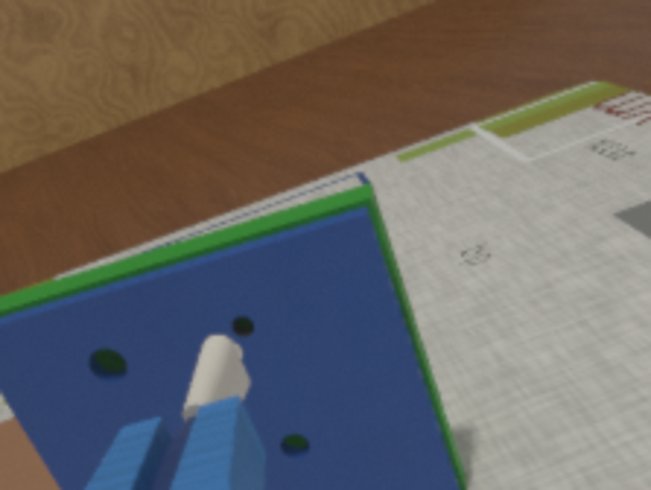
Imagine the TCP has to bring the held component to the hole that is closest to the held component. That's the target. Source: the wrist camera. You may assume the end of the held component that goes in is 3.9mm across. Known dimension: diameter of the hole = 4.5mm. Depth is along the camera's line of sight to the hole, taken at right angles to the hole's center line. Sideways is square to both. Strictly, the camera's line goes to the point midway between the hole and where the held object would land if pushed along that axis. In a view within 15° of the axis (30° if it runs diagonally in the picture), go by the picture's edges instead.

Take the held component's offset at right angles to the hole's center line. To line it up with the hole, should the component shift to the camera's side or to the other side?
the other side
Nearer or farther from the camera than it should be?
nearer
